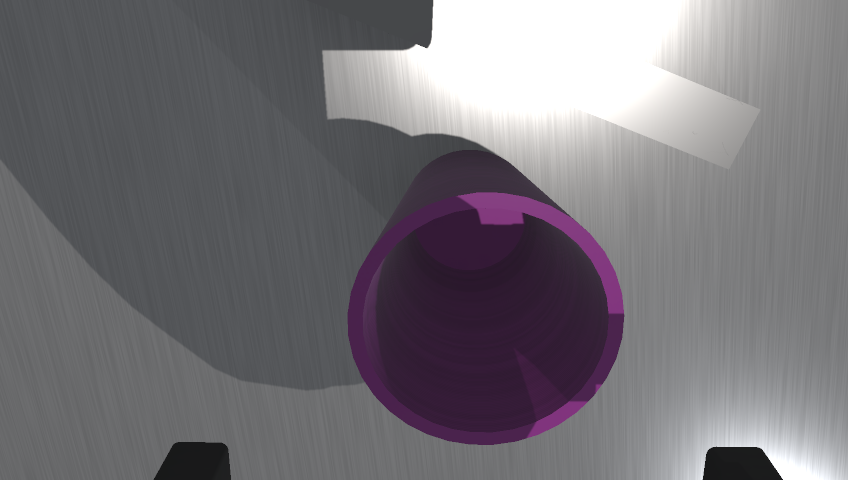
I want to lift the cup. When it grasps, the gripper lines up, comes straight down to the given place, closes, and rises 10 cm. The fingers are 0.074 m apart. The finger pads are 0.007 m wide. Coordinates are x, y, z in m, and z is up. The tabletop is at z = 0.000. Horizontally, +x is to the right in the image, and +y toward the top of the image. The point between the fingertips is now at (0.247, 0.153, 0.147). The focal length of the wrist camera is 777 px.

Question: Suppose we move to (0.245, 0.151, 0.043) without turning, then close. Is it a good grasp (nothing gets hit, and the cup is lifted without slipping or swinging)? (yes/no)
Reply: no
